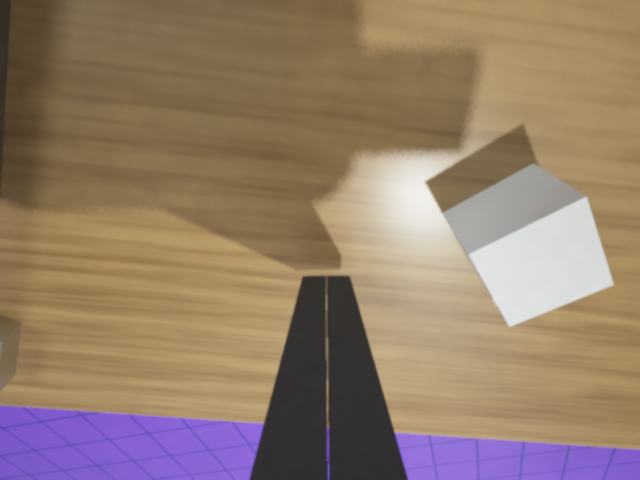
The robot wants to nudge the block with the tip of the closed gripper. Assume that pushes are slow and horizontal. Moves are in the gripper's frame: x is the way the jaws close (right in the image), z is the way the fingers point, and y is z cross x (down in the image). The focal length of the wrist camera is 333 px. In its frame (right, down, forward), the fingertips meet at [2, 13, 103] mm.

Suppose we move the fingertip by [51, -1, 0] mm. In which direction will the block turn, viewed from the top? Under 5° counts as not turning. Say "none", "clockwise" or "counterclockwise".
counterclockwise

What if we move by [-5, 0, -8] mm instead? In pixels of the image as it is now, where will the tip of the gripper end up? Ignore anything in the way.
[307, 297]

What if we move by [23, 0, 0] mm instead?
[401, 279]

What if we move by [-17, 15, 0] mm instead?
[276, 316]

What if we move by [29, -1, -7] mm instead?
[427, 293]

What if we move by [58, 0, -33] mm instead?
[587, 373]
